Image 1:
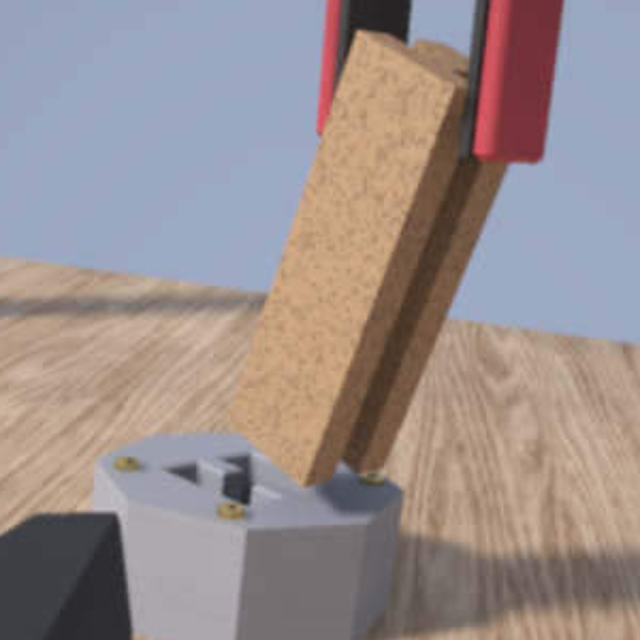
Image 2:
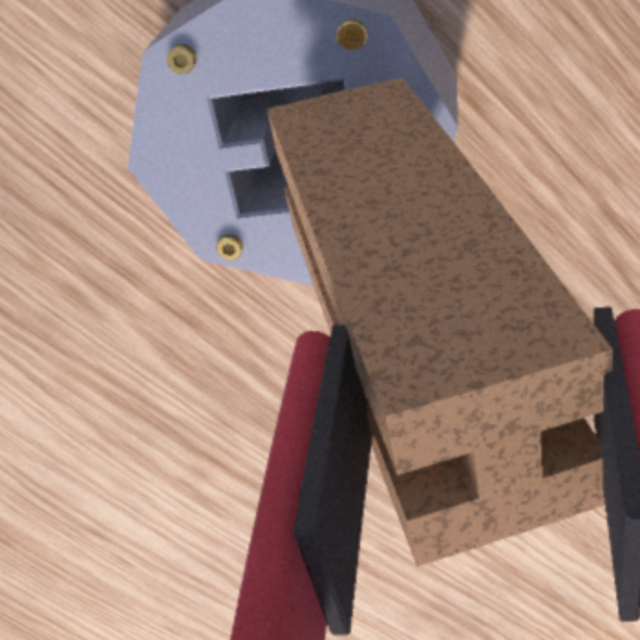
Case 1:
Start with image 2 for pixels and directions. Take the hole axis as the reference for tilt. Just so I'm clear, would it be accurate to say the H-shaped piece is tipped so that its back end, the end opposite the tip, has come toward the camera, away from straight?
Yes
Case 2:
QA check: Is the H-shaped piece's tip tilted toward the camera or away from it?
The tip is tilted 7° away from the camera.
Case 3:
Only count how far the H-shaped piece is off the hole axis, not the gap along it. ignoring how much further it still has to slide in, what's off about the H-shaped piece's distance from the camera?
it's too close
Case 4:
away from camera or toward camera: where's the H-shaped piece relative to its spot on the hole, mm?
toward camera, 9 mm
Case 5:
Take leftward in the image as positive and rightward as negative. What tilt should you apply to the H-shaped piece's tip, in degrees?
-17°
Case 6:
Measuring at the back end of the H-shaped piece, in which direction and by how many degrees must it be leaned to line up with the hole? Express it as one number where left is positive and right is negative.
+17°
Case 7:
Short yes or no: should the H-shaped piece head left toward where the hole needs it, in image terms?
Yes
